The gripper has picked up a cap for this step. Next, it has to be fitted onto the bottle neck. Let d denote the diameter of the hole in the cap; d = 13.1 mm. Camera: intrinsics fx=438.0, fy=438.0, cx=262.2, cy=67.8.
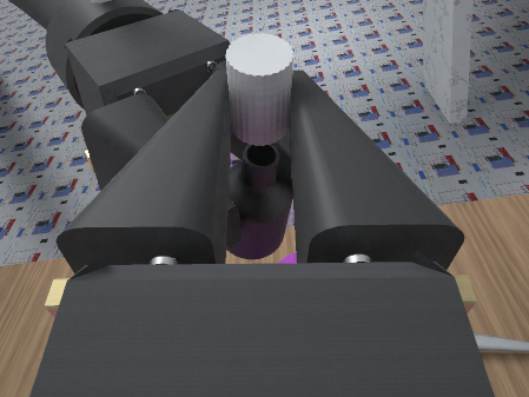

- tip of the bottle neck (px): (261, 154)
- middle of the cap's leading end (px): (260, 122)
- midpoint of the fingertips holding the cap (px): (260, 89)
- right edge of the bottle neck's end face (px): (279, 156)
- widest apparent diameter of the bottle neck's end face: 36 px
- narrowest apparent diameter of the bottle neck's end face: 28 px
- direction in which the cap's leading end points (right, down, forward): [0.00, 0.76, 0.66]

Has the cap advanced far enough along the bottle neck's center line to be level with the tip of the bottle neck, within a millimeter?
no
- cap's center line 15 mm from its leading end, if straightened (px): (264, 87)
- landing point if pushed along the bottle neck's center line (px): (256, 147)

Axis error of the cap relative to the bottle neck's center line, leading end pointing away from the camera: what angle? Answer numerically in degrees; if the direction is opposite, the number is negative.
+3

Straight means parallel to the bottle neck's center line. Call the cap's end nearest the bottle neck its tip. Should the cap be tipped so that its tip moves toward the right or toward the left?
Its tip should move toward the left.

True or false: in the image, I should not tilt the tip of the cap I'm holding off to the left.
False

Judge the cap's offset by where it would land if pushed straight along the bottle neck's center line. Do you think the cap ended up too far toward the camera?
No

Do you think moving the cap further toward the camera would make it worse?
No
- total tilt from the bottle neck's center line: 6°
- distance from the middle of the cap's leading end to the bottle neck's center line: 3.1 mm
